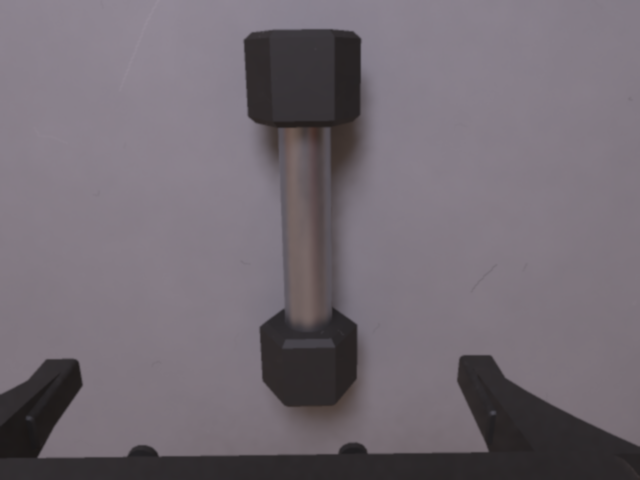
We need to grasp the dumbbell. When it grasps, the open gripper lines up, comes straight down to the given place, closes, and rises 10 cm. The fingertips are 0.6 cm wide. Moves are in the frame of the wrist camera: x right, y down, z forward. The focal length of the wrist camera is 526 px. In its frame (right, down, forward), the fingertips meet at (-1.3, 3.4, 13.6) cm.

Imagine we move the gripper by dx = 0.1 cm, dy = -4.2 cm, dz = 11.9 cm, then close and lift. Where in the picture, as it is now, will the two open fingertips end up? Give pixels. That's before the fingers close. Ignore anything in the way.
(195, 224) and (396, 223)

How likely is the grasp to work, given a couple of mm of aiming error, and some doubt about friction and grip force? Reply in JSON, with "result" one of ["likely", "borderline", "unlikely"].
{"result": "likely"}
